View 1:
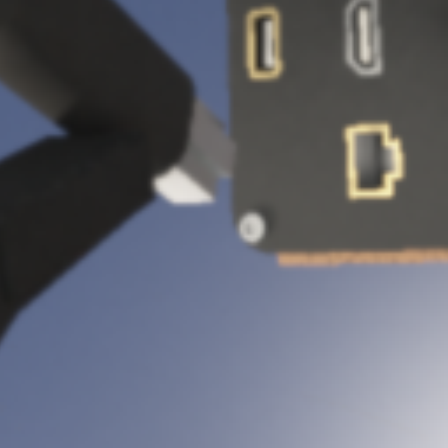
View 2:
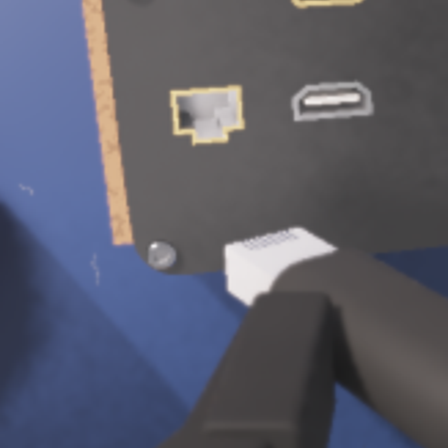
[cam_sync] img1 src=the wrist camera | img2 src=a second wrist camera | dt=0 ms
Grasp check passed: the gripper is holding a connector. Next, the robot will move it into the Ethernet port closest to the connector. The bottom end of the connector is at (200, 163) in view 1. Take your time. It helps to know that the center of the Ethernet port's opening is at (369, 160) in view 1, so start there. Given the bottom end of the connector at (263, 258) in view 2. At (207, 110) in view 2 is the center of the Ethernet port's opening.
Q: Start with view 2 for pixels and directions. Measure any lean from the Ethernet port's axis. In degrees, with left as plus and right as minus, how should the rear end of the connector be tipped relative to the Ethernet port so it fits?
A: +19°

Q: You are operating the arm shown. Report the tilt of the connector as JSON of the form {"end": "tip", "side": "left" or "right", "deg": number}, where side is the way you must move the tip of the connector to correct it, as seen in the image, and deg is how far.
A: {"end": "tip", "side": "right", "deg": 19}

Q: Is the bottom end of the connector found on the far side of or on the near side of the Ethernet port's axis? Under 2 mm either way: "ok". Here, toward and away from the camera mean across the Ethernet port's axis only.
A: ok

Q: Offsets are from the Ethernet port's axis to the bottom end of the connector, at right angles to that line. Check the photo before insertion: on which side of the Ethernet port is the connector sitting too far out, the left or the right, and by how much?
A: The left, 1.5 mm

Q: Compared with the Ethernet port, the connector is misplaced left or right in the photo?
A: Left

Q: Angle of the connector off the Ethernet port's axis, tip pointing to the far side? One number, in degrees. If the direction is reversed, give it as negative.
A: -8
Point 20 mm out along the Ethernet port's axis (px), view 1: (335, 159)
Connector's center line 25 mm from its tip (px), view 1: (121, 93)
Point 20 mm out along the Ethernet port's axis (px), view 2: (219, 136)
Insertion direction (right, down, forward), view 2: [-0.26, -0.42, 0.87]
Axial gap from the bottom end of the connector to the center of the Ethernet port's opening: 79.2 mm
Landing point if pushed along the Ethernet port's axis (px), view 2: (201, 116)
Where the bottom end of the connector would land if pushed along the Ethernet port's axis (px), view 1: (375, 166)
